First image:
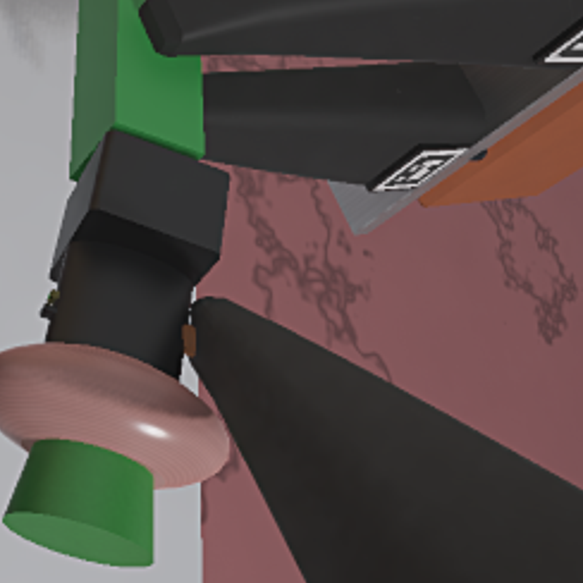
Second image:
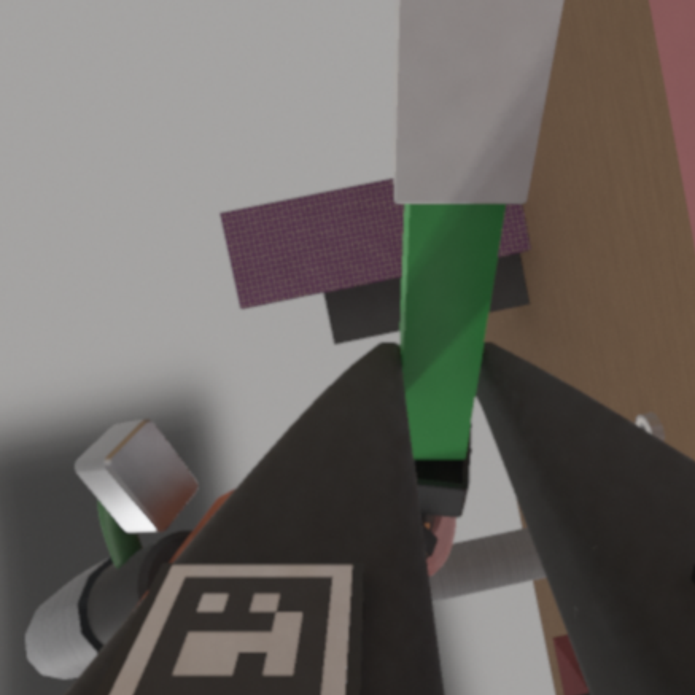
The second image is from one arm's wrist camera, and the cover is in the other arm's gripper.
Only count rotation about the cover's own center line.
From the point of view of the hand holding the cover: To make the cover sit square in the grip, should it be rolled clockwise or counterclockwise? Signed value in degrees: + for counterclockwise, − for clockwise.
15
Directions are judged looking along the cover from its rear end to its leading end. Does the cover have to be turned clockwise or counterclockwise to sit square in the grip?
counterclockwise
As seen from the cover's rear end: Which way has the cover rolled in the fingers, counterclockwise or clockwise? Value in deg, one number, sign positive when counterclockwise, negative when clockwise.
-15
